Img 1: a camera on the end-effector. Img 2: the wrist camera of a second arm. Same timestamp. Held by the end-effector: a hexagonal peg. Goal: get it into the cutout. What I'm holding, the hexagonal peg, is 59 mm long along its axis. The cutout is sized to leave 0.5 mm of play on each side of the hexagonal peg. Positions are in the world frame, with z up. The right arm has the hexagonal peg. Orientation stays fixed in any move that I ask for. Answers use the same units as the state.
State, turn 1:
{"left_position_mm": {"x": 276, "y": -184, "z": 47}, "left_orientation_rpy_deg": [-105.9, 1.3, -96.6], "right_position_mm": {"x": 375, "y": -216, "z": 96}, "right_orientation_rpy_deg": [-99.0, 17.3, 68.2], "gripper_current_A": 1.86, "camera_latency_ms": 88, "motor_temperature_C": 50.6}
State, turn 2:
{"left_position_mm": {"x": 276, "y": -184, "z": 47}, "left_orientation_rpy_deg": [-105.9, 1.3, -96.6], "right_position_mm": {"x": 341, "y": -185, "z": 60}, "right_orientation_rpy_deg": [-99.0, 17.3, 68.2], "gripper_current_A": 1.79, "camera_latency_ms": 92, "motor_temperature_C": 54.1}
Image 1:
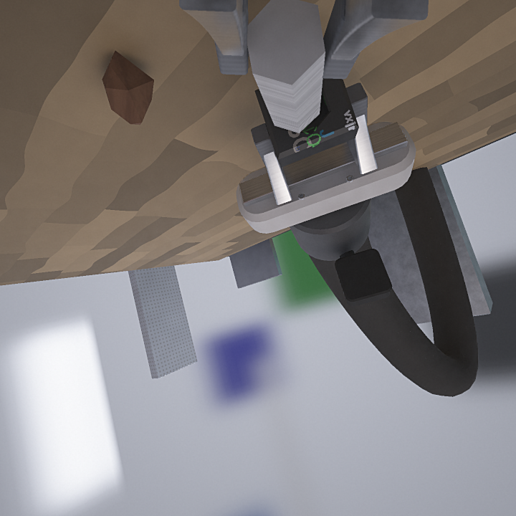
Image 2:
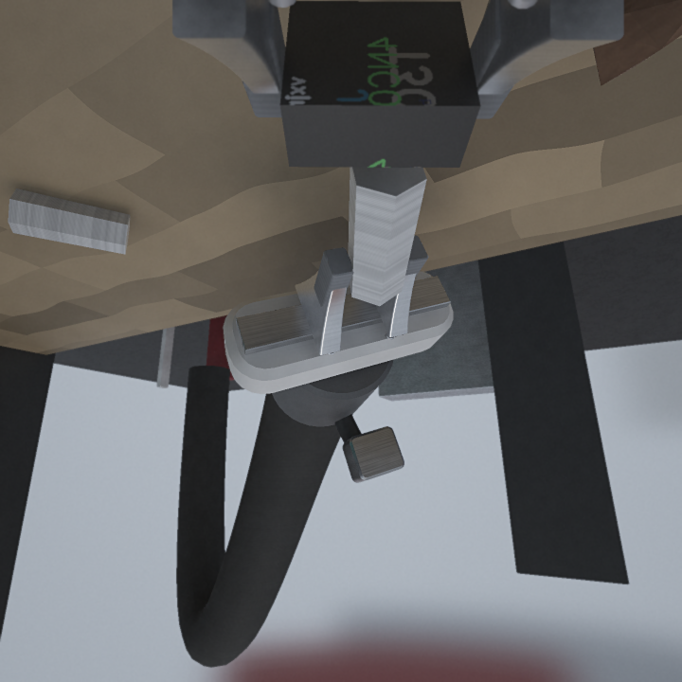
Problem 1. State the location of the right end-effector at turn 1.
{"x": 375, "y": -216, "z": 96}
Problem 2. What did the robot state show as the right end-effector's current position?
{"x": 341, "y": -185, "z": 60}
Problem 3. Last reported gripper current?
1.79 A
